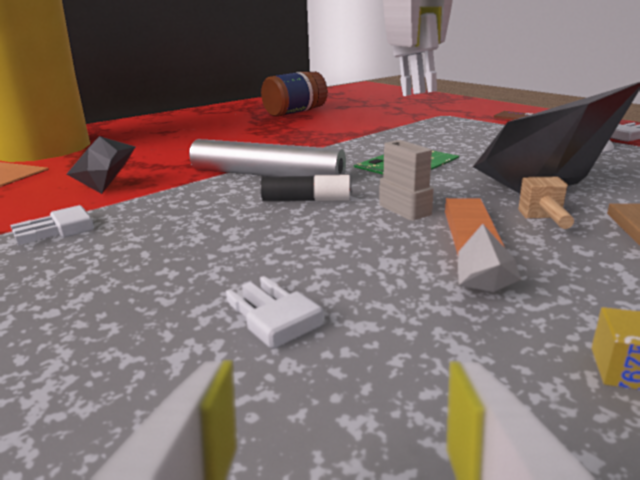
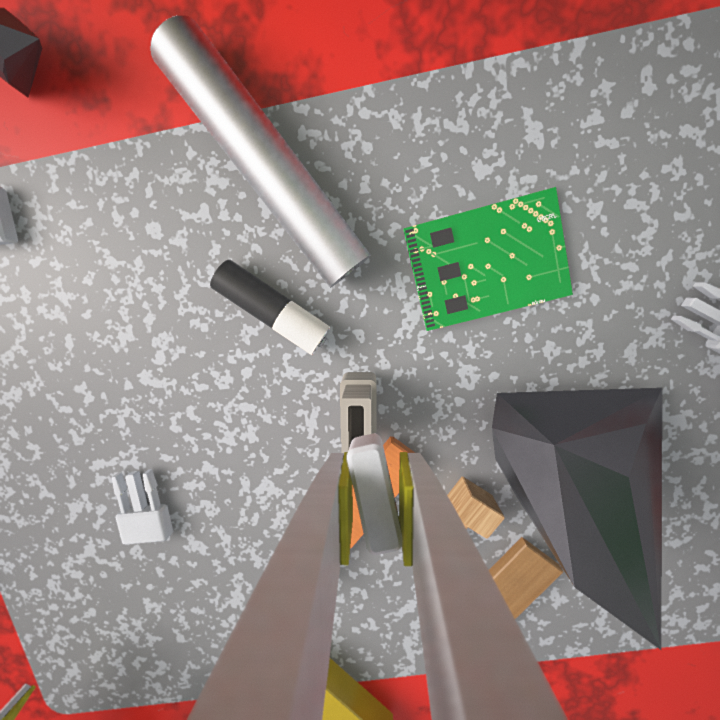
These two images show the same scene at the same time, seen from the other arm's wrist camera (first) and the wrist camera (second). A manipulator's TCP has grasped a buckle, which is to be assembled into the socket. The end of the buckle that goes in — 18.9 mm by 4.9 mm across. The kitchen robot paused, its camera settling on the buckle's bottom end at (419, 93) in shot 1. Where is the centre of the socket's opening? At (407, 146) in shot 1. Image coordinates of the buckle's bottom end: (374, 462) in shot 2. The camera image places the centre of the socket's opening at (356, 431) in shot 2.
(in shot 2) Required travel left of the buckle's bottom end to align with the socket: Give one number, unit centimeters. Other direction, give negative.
0.7
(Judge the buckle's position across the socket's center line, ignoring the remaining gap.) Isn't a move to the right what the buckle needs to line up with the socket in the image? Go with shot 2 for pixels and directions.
No
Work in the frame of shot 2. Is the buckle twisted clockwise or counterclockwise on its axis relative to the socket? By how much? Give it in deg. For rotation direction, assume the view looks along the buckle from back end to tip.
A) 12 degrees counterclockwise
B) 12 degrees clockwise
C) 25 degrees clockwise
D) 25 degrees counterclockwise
A
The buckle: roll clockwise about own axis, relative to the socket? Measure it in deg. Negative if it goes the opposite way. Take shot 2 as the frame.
-12
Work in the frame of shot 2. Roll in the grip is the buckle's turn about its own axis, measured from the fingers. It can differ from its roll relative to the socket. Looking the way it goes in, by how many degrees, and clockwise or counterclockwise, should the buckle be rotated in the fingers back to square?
It should be rotated 12° clockwise back to square.
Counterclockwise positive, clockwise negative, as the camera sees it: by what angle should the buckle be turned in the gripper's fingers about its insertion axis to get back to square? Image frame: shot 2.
-12°
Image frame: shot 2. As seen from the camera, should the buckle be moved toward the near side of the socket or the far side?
far
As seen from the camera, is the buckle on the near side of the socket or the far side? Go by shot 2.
near
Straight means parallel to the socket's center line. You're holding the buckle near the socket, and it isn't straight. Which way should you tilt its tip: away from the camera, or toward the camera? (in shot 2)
toward
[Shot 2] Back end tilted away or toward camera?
toward
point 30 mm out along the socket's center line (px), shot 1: (410, 85)
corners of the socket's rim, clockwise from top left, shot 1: (390, 143), (399, 141), (425, 149), (416, 151)
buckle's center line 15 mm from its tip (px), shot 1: (416, 61)
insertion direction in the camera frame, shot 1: [0.03, 0.90, 0.43]
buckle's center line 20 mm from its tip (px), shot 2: (374, 480)
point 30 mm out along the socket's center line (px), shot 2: (351, 470)
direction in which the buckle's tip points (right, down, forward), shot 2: [0.04, 0.03, 1.00]
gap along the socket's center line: 2.5 cm
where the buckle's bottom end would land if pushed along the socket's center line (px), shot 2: (374, 430)
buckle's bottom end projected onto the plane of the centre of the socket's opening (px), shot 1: (417, 144)
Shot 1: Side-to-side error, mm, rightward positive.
5 mm
